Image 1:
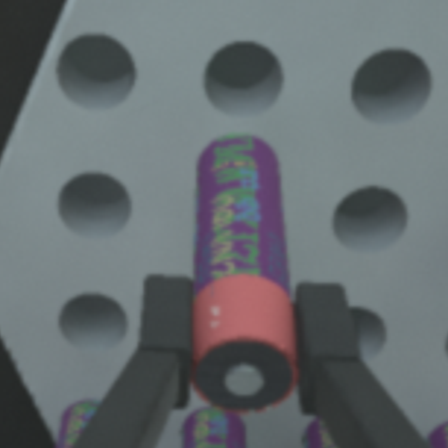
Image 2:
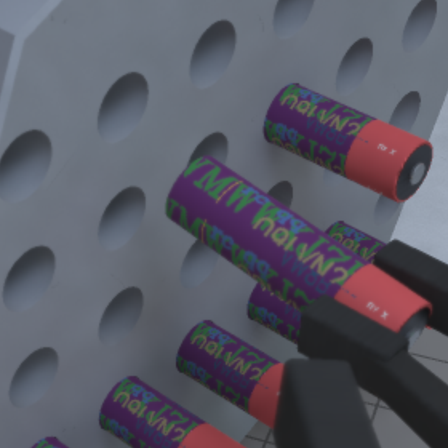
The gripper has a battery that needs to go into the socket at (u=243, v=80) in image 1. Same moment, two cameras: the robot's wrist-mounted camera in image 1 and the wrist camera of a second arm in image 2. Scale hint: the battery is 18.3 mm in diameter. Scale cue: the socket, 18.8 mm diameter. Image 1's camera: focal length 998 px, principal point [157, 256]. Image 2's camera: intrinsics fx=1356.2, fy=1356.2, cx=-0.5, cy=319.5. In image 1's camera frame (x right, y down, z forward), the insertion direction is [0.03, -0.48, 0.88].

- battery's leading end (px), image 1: [237, 168]
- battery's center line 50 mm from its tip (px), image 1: [242, 318]
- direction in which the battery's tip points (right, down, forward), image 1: [0.05, -0.60, 0.79]
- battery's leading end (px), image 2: [189, 187]
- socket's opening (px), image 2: [123, 107]
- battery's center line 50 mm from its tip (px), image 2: [352, 300]
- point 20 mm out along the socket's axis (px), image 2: [184, 138]
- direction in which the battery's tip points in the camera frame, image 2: [-0.68, -0.56, 0.47]
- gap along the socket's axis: 23.3 mm
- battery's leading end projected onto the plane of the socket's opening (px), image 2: [119, 150]
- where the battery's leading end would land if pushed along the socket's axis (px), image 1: [234, 129]

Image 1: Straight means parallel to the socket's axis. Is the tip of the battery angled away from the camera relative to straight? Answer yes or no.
no

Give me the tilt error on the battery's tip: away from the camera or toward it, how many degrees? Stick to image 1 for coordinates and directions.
Toward the camera, 8°

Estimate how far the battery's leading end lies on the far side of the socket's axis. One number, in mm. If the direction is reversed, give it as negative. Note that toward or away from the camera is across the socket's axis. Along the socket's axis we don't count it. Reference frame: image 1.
+11.9

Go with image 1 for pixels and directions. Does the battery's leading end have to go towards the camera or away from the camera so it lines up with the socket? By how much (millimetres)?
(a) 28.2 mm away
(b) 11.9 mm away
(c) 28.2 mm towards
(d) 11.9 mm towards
d

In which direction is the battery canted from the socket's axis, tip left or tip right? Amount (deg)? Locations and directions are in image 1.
right, 2 degrees

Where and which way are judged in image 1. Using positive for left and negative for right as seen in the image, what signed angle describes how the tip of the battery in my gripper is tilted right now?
-2°

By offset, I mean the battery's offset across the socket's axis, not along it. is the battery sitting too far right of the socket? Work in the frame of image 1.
no

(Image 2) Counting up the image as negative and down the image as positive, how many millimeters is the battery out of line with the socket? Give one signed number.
+10.0 mm

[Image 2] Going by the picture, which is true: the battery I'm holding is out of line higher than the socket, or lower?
lower
